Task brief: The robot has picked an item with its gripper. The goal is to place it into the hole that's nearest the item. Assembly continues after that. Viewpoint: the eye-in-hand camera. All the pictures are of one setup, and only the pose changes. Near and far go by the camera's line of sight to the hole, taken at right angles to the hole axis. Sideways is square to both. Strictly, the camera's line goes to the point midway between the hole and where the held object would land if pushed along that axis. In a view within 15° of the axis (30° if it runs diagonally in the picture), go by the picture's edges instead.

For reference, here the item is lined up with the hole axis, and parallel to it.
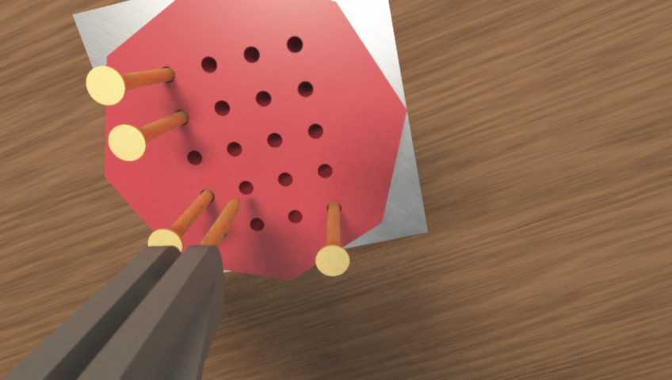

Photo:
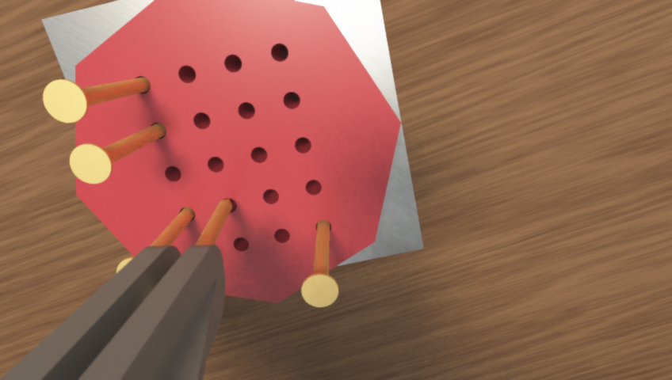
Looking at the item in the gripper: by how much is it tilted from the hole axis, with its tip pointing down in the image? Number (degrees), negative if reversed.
+0.1
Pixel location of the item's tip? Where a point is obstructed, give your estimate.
(228, 199)
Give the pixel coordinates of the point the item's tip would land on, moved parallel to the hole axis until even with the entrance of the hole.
(228, 199)

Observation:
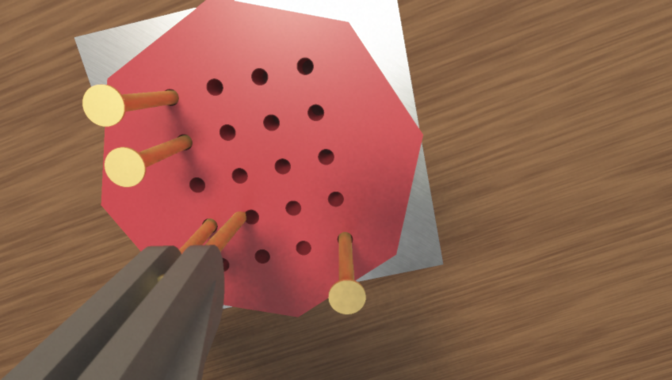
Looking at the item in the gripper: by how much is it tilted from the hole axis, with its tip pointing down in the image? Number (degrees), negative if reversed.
+1.6
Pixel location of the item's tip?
(244, 212)
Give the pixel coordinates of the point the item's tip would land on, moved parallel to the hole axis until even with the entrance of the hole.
(244, 212)

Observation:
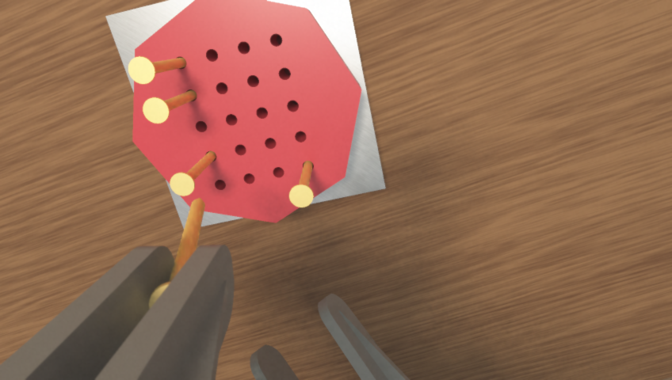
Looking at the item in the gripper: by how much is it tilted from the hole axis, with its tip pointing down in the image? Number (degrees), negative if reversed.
+0.5
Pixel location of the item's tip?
(199, 198)
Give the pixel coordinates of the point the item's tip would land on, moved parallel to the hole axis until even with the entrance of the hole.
(241, 149)

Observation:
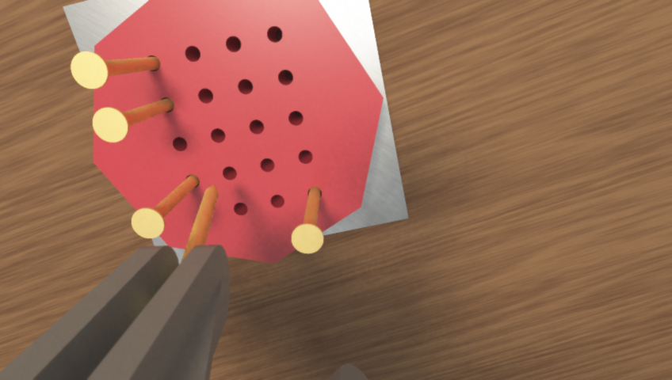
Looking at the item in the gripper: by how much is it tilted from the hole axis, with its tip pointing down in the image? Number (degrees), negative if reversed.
-6.1
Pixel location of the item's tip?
(214, 185)
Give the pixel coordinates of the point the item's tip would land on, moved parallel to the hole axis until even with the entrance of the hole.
(229, 168)

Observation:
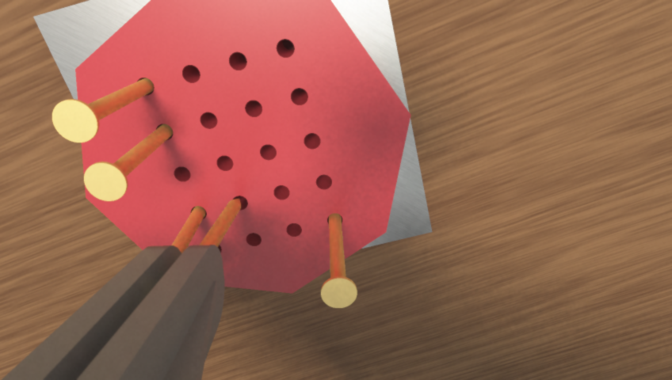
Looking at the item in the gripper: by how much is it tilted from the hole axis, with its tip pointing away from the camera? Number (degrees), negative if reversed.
+3.9
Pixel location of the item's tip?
(238, 199)
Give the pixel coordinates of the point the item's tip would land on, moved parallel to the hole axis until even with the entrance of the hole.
(238, 198)

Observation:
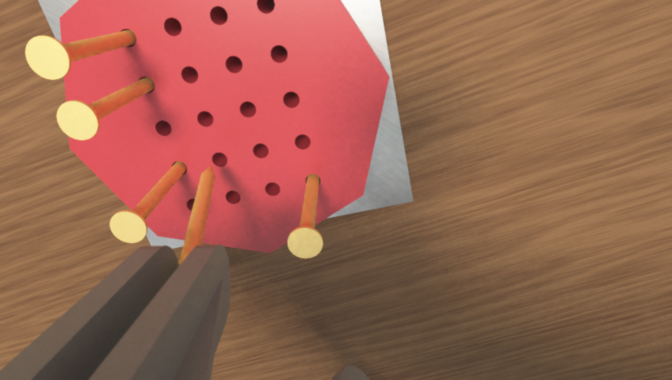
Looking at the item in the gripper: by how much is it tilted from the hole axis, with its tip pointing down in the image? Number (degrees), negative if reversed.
-7.9
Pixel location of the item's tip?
(210, 166)
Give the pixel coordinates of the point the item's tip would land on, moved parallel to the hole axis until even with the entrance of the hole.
(217, 156)

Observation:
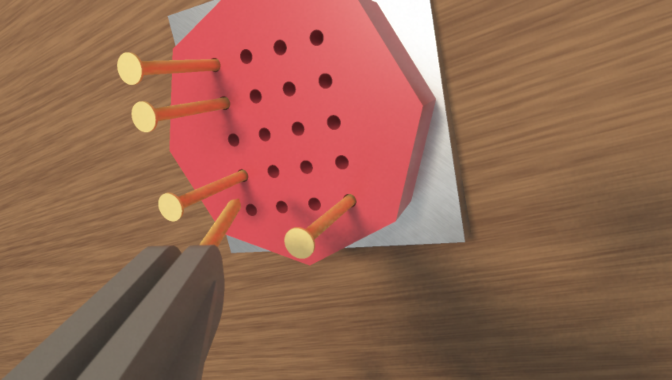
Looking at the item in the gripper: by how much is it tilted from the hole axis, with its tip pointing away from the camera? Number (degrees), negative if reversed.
+18.9
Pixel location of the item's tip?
(238, 199)
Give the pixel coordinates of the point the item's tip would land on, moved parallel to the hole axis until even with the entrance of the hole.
(279, 178)
